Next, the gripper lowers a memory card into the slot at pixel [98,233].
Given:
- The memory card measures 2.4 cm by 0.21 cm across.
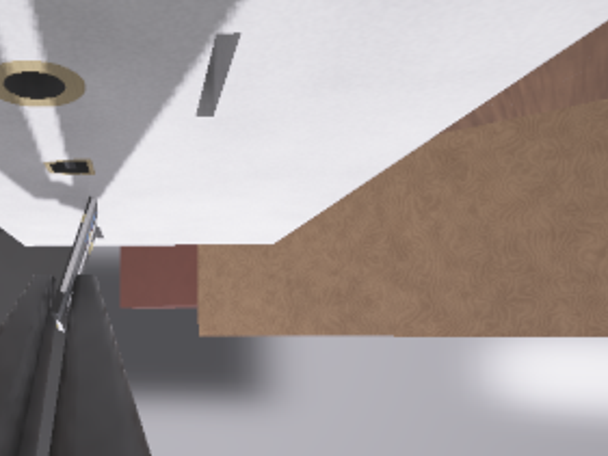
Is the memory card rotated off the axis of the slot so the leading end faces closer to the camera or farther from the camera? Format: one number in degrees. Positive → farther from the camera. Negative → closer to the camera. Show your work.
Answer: If it were straight, the memory card would be seen about 78° from end-on
It's seen about 69° from end-on
Its back end leans 78 - 69 = 9° closer to the camera, so its leading end points farther from the camera
Answer: 9
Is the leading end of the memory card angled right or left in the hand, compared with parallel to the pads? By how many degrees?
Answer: 17 deg right
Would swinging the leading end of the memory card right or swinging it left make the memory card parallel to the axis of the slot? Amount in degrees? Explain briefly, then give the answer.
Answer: Leading end at (94, 214)
30 mm back along its center line: (60, 315)
If it were straight, that would be at (93, 322)
The difference has a component of 32.8 px left
At about 3.72 px/mm, that's 32.8 / 3.72 = 8.8 mm
Its back end leans asin(8.8 / 30) = 17° that way, so its leading end points right
Answer: 17 deg left
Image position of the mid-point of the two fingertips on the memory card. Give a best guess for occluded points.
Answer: (65, 292)
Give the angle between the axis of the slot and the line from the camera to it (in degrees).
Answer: 79
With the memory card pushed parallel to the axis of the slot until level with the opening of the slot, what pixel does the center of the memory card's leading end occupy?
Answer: (94, 205)
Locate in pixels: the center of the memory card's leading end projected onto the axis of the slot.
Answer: (98, 240)
